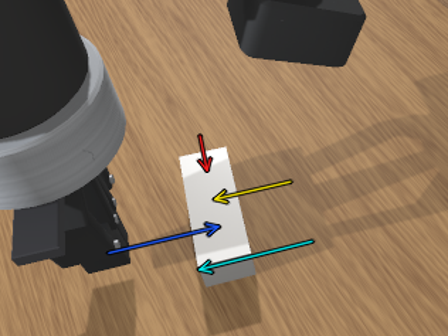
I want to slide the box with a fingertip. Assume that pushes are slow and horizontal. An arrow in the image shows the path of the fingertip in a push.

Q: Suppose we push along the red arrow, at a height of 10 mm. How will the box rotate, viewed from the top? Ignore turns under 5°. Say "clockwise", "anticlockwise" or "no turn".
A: no turn
